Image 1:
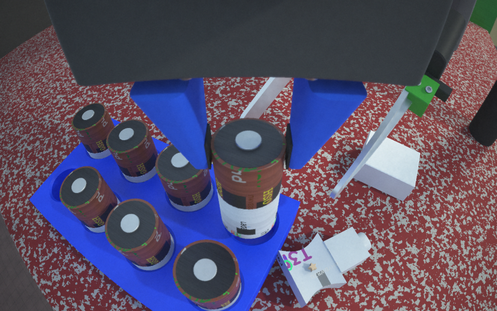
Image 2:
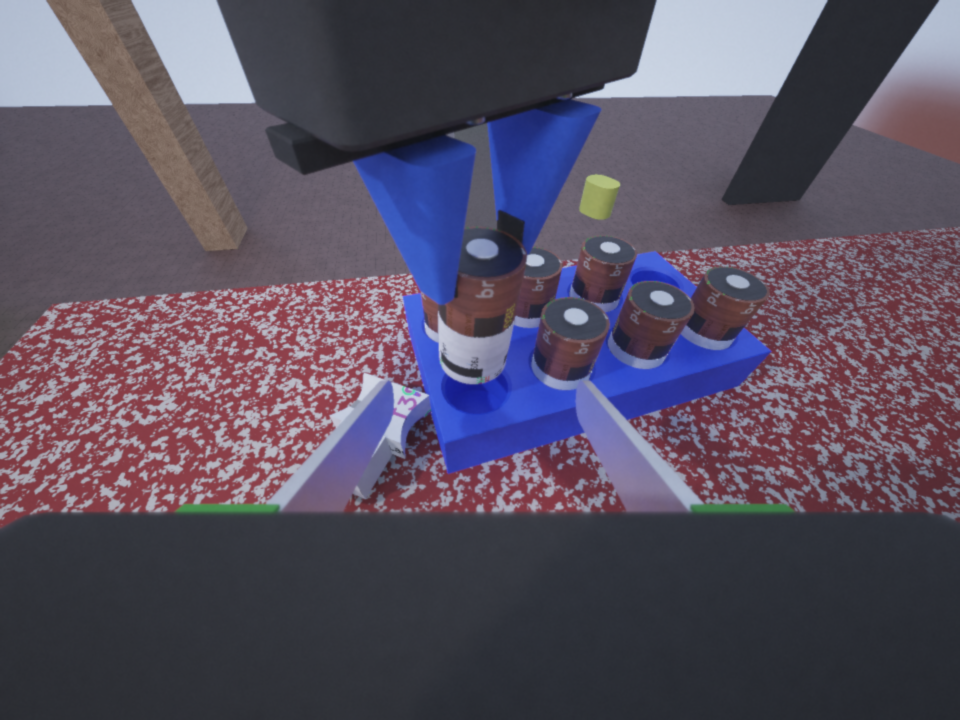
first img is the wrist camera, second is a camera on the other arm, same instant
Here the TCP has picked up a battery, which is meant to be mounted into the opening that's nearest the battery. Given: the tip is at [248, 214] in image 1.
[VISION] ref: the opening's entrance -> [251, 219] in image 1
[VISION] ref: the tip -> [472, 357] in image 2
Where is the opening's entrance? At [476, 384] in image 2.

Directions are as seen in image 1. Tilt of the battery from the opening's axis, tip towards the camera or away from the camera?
Towards
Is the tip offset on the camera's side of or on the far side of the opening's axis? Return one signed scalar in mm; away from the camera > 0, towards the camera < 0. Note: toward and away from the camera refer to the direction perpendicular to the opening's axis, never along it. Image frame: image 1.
-4.6
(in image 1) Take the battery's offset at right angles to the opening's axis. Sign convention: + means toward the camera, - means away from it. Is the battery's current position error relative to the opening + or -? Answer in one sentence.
The error is +.
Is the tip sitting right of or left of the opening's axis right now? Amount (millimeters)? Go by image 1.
Left, 1.6 mm
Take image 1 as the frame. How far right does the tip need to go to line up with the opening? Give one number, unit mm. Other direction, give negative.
1.6
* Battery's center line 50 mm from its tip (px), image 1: [248, 158]
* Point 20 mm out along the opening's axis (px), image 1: [251, 205]
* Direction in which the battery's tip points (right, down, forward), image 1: [0.01, 0.68, 0.73]
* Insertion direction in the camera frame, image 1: [0.00, 0.63, 0.78]
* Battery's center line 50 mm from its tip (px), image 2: [480, 275]
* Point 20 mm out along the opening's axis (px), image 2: [477, 359]
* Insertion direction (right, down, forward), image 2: [-0.03, 0.65, 0.76]
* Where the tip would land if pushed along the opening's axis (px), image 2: [472, 378]
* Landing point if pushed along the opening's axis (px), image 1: [248, 225]
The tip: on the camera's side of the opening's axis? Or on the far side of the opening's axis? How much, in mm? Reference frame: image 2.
Far side, 4.4 mm
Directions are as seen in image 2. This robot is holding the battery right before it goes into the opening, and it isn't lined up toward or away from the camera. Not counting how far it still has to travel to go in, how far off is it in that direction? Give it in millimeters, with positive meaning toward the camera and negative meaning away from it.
-4.4 mm
